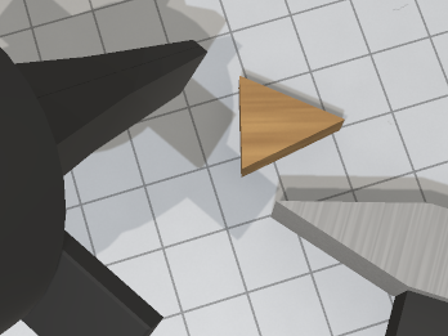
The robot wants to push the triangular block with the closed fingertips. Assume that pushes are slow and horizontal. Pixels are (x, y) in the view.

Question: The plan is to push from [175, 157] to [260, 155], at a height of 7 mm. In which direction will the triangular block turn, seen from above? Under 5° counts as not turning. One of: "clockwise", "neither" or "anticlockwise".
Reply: anticlockwise
